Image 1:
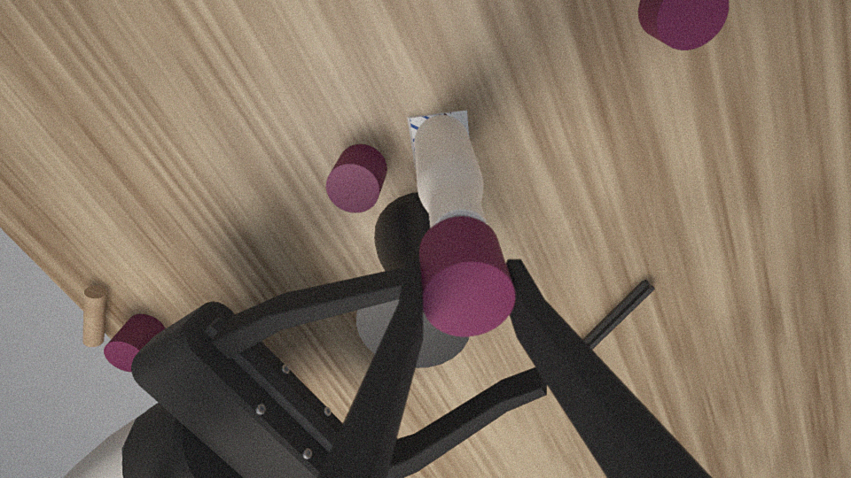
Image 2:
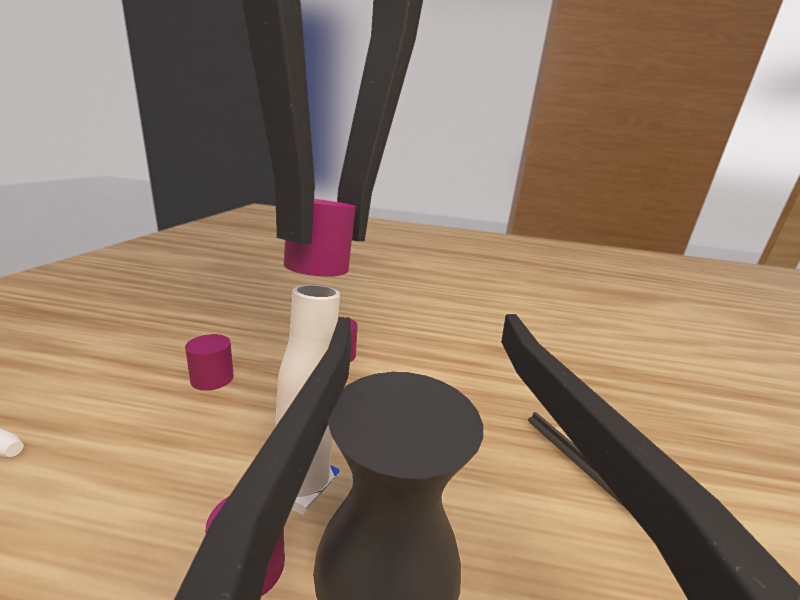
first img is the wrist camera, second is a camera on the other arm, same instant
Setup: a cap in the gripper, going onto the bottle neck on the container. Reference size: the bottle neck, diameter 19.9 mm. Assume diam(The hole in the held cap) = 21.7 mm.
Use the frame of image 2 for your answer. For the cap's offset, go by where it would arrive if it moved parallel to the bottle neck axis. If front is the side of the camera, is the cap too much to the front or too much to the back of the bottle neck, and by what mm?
Too much to the front, 1.0 mm.
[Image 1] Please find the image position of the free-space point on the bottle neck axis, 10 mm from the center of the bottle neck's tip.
[463, 250]
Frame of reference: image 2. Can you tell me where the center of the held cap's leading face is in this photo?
[316, 268]
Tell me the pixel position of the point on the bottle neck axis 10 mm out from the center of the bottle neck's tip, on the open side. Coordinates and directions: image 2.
[318, 268]
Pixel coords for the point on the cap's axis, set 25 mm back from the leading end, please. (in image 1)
[467, 296]
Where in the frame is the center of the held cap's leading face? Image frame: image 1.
[459, 251]
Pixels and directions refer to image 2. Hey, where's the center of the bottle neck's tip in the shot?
[316, 291]
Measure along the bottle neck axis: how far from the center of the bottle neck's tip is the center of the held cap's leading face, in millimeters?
10.2 mm
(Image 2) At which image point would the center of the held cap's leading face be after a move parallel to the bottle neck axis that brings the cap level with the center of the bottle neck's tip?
[314, 291]
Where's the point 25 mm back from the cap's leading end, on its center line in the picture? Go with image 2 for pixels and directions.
[321, 206]
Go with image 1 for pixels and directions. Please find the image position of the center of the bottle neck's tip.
[460, 235]
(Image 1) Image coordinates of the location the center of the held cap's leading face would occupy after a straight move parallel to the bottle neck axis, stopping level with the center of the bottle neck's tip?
[456, 235]
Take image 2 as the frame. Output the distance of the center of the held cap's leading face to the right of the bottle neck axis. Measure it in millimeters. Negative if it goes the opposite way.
-0.9
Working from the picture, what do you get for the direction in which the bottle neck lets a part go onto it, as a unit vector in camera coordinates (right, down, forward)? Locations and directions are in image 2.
[-0.14, 0.95, 0.29]
